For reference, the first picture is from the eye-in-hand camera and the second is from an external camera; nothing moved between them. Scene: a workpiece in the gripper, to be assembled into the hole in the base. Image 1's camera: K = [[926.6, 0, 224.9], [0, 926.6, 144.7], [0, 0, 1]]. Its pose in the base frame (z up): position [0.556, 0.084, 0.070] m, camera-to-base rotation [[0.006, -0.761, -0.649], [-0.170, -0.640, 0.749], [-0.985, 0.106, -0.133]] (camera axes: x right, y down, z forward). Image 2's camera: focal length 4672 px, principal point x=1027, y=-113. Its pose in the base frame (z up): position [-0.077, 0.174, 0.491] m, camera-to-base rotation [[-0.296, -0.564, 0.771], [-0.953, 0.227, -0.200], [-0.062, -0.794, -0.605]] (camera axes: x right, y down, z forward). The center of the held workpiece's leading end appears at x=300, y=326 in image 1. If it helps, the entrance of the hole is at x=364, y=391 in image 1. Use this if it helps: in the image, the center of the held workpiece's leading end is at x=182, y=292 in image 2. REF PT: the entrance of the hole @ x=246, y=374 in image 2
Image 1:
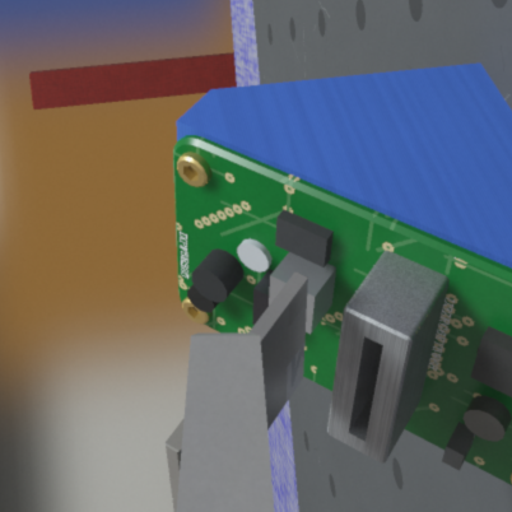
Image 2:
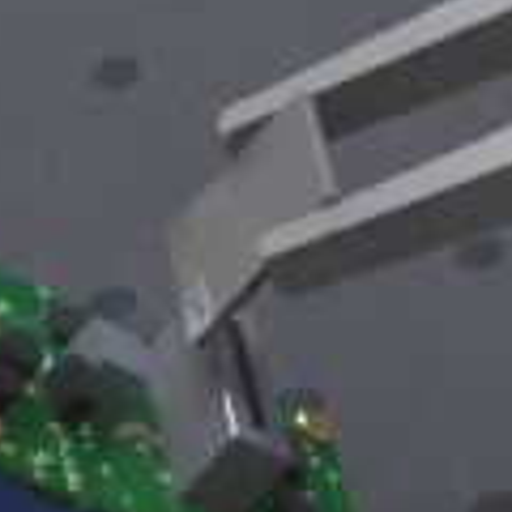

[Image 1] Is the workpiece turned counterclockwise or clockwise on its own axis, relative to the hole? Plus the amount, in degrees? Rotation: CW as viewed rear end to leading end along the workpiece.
Counterclockwise, 1.2°
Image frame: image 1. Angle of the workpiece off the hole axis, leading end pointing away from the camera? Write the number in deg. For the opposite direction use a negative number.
-1.4
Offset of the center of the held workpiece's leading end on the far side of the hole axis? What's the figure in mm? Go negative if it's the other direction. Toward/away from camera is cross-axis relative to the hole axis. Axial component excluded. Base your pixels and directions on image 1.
-7
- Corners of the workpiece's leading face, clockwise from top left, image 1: x=295, y=270, x=308, y=276, x=303, y=377, x=292, y=371
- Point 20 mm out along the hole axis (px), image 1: x=300, y=494
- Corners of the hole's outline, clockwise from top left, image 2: x=223, y=315, x=240, y=323, x=269, y=434, x=252, y=426
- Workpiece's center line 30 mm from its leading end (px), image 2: x=312, y=152
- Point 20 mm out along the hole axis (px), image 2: x=332, y=279
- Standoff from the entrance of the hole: 2 mm
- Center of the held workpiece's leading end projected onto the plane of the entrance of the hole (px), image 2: x=174, y=301
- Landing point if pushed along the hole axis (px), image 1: x=306, y=318
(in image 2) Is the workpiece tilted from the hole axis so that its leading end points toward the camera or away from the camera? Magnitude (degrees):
Away, 1.2°
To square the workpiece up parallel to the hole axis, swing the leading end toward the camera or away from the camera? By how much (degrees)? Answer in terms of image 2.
Toward, 1.2°
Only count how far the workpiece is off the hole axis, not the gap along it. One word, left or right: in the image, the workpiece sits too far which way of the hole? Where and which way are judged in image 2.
left
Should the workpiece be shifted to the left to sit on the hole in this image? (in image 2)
No
